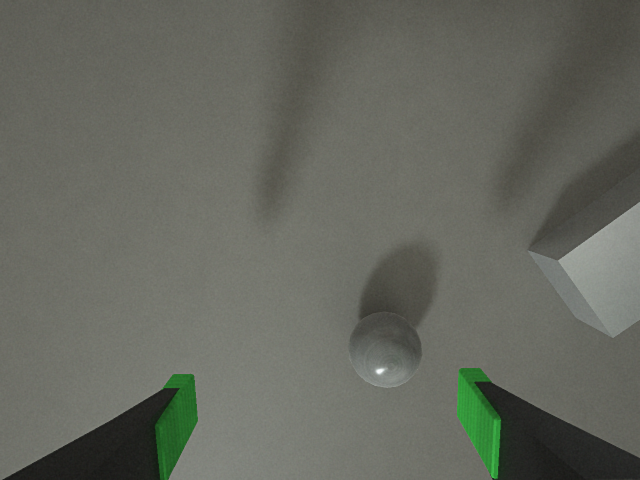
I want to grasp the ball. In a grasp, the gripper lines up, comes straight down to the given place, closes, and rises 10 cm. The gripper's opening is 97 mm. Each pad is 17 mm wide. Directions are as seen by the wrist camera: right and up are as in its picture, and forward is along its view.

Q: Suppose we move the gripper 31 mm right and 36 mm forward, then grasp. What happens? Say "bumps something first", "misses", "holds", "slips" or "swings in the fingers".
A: holds

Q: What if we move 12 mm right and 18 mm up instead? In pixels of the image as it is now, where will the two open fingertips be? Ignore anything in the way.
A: (229, 349) and (490, 343)
